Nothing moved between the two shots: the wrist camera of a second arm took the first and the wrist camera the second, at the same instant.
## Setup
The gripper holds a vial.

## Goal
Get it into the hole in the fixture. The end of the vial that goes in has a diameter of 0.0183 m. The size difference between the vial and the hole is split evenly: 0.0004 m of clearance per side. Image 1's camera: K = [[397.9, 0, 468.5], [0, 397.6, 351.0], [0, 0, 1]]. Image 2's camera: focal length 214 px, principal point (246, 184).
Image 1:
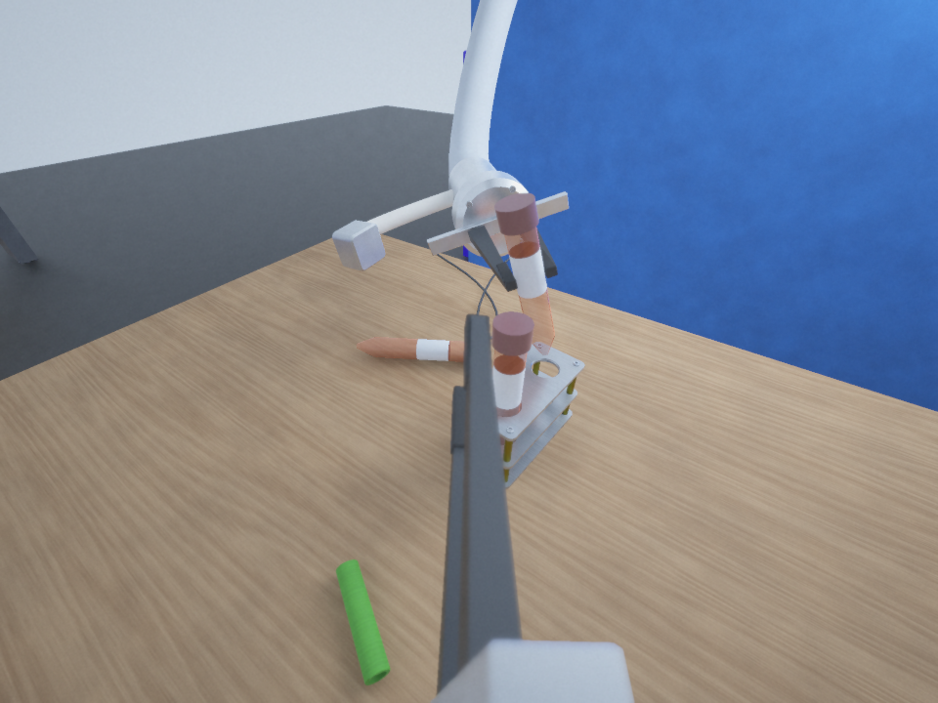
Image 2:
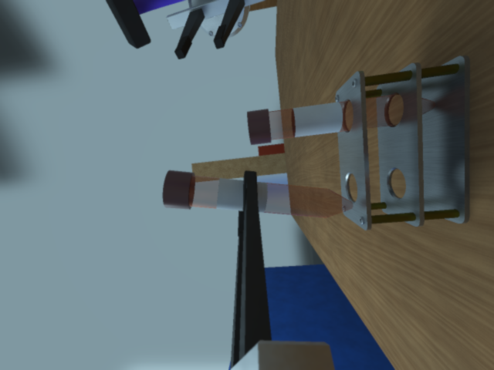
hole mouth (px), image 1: (545, 367)
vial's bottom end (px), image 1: (545, 353)
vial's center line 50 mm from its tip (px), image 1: (533, 297)
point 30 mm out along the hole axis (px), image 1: (551, 333)
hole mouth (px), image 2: (351, 187)
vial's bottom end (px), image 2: (351, 205)
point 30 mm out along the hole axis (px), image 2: (304, 192)
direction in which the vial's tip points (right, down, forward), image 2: [0.99, 0.10, 0.10]
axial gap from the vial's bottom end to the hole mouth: 3.1 mm
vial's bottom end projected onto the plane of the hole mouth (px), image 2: (356, 204)
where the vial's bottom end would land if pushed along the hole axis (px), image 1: (544, 356)
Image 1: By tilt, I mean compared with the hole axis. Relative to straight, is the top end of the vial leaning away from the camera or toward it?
It leans 7 degrees toward the camera.
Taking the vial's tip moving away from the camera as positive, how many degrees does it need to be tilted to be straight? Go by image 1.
-7°
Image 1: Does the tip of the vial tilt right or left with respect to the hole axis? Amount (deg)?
right, 15°
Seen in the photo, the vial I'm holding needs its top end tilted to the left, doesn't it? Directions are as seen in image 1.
No
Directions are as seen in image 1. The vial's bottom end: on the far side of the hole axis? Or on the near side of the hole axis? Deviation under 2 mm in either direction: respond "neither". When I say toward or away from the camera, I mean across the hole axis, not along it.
far side
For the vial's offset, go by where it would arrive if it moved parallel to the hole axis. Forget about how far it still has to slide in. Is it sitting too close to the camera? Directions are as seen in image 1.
No
